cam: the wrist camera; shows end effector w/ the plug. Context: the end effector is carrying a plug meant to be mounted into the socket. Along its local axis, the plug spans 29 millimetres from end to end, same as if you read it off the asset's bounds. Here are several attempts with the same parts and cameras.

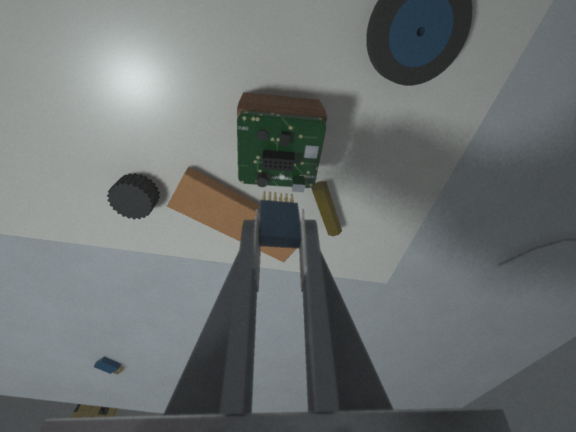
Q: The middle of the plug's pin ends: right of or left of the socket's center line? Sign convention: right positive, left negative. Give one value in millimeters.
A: 0.0
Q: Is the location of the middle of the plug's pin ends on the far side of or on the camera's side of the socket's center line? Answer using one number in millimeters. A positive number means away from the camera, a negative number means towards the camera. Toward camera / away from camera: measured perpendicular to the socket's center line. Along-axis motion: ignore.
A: 0.1
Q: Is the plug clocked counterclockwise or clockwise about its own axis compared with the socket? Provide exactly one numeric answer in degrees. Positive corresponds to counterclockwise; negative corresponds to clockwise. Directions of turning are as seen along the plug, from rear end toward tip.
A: -4
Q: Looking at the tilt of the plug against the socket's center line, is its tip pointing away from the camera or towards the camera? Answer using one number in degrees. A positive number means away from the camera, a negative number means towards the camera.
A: -1
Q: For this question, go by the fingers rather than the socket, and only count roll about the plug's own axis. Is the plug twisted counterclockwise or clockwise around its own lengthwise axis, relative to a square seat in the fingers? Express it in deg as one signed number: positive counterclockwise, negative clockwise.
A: -9
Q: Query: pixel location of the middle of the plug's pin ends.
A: (277, 195)
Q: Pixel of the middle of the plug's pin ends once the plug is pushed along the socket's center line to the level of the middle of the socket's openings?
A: (278, 164)

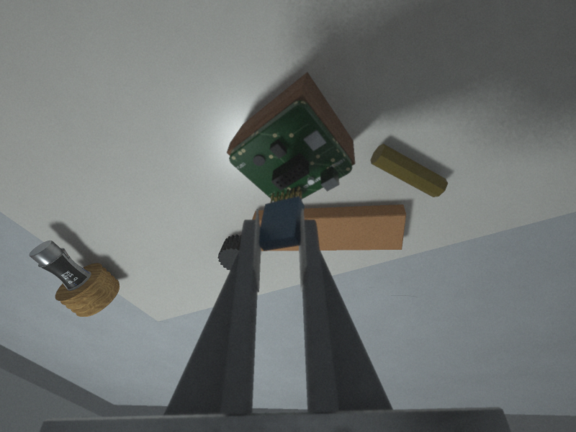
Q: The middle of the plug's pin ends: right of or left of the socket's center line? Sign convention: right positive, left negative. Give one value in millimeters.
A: -1.0
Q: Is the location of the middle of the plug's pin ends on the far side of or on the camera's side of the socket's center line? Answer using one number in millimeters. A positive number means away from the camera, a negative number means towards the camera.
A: 4.2
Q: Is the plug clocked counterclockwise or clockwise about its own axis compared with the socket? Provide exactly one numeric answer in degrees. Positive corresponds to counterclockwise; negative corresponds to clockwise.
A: -15
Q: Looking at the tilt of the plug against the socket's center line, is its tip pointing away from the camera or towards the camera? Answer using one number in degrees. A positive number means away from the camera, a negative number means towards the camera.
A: -4
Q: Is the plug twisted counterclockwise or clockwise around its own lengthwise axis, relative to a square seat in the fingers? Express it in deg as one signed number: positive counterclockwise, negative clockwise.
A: 26
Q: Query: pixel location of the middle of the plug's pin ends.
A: (286, 192)
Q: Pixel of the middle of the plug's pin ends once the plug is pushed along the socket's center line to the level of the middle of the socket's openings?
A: (287, 184)

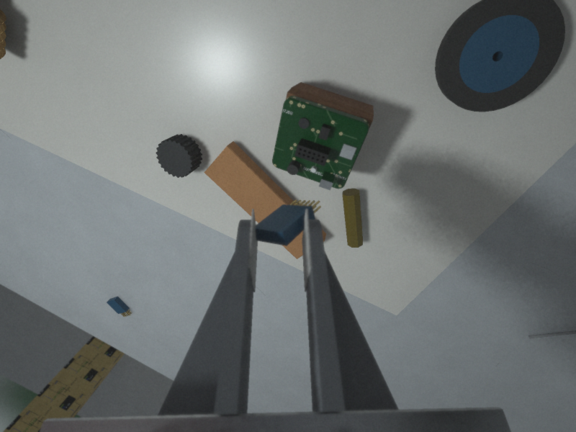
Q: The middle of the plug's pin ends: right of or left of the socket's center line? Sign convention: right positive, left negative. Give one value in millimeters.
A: 7.4
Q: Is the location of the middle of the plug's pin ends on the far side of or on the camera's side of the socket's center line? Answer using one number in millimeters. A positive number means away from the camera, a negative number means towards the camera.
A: 5.0
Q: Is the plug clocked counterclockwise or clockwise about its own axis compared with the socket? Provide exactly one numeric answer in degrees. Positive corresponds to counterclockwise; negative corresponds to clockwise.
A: 33
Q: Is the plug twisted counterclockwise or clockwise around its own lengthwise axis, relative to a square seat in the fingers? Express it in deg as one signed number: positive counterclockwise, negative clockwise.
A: 20
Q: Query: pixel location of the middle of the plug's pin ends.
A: (307, 203)
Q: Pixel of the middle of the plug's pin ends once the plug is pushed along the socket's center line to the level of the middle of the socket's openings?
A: (321, 168)

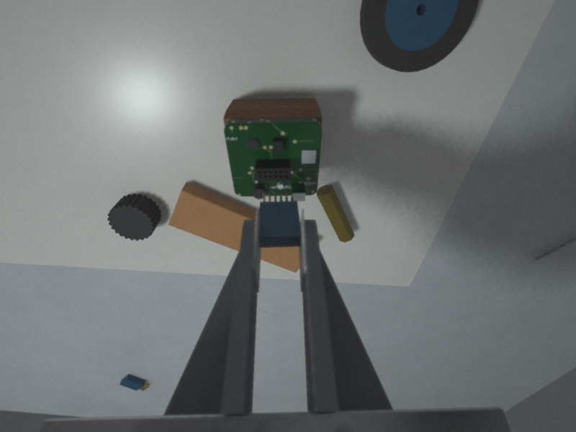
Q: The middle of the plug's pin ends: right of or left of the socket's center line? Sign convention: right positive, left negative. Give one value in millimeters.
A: 2.5
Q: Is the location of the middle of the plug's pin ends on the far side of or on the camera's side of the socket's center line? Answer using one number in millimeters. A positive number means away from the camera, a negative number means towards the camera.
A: 3.4
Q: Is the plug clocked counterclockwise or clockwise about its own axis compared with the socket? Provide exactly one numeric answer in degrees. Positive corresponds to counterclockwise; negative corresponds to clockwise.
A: -2
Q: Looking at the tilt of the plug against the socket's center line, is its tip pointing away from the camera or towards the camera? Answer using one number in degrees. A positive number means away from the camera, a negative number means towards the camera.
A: 0
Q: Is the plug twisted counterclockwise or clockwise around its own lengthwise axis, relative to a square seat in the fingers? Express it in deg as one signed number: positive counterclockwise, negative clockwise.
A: 0
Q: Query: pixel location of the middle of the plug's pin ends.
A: (278, 195)
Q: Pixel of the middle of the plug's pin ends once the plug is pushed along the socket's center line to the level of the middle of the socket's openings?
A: (278, 180)

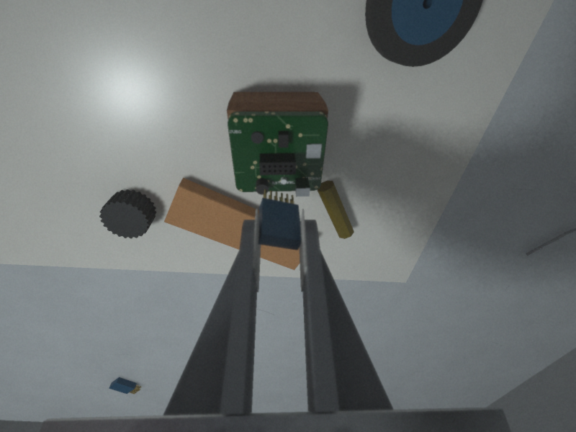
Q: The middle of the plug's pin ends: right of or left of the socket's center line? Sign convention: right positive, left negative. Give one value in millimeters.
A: -0.4
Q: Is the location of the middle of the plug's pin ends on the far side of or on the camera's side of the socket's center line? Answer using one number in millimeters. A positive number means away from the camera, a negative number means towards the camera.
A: 6.9
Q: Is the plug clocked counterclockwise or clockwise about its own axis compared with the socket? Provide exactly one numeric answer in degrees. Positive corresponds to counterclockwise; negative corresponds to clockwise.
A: -16
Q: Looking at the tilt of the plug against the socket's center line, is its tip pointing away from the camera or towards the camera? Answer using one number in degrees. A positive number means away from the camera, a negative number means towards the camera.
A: -1
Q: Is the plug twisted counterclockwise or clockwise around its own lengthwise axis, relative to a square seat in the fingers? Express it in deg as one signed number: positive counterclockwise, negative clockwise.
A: -16
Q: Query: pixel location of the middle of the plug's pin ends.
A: (278, 195)
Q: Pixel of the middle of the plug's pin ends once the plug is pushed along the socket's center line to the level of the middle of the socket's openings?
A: (277, 180)
